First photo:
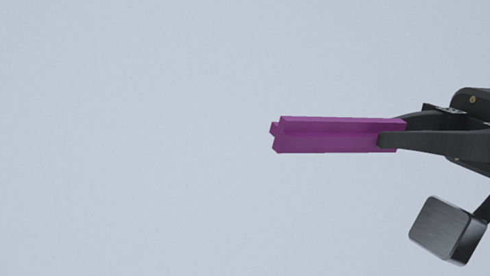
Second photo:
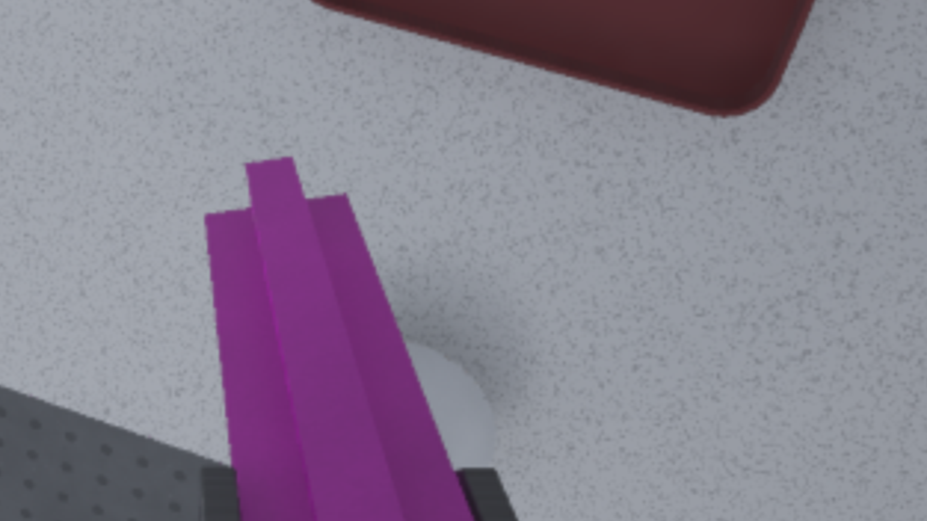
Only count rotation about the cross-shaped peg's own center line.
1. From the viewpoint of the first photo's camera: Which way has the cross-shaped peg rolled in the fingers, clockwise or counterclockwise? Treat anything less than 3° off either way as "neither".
clockwise

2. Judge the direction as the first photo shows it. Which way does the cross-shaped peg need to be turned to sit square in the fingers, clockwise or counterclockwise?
counterclockwise

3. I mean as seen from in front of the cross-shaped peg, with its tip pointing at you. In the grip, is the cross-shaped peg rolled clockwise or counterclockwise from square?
clockwise
